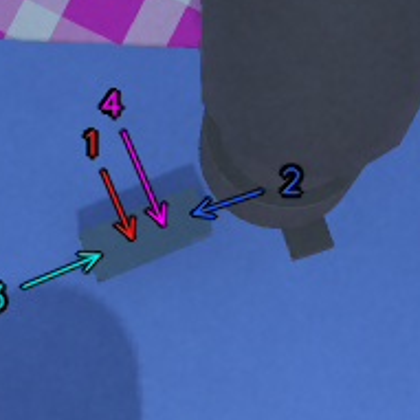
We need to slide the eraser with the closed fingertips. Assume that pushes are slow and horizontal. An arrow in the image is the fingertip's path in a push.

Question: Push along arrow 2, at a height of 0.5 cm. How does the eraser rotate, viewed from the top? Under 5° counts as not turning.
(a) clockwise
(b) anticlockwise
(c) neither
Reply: c
